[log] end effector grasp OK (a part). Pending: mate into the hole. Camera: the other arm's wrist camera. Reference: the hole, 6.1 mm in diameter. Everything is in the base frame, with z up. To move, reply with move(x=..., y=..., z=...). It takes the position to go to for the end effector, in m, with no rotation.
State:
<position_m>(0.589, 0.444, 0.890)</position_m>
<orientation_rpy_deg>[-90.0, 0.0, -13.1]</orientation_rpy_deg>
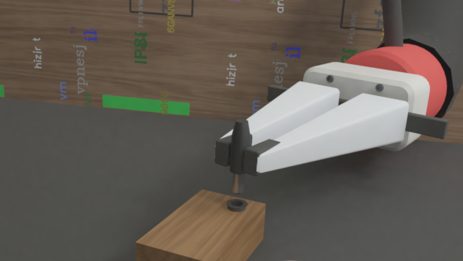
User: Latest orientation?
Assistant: [-90.0, 0.0, -13.1]

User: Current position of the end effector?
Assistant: (0.589, 0.444, 0.890)

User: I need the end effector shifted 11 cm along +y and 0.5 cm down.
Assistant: move(x=0.589, y=0.554, z=0.885)
